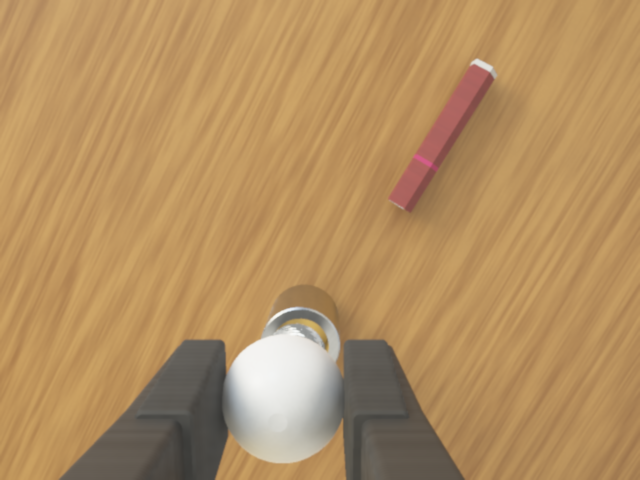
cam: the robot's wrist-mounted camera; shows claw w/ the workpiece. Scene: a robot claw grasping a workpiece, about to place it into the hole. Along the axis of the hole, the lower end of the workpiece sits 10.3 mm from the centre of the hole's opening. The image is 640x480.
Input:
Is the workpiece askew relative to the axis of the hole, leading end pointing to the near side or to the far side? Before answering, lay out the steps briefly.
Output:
If it were straight, the workpiece would be seen about 20° from end-on
It's seen about 18° from end-on
Its tail end leans 20 - 18 = 2° to the near side, so its leading end points to the far side
Answer: Far side

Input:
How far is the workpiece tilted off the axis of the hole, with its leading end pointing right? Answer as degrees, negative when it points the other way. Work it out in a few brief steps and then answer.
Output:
Leading end at (296, 351)
30 mm back along its center line: (286, 389)
If it were straight, that would be at (288, 395)
The difference has a component of 3.2 px left
At about 4.25 px/mm, that's 3.2 / 4.25 = 0.8 mm
Its tail end leans asin(0.8 / 30) = 2° that way, so its leading end points right
Answer: +2

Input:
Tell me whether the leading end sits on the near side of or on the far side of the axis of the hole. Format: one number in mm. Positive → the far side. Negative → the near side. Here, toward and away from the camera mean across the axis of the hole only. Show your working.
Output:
Leading end at (296, 351), hole at (300, 346)
Gap along the axis ≈ 10.3 mm
Pushed straight in, it lands at (298, 339)
Its miss has a component of 7.0 px to the near side
Scale that way ≈ 3.14 px/mm
Offset = 7.0 / 3.14 = 2.2 mm
Answer: -2.2
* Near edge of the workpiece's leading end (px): (300, 325)
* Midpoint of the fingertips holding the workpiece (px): (285, 389)
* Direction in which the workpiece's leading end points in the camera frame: [0.03, -0.10, 0.99]
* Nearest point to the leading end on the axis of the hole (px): (298, 358)
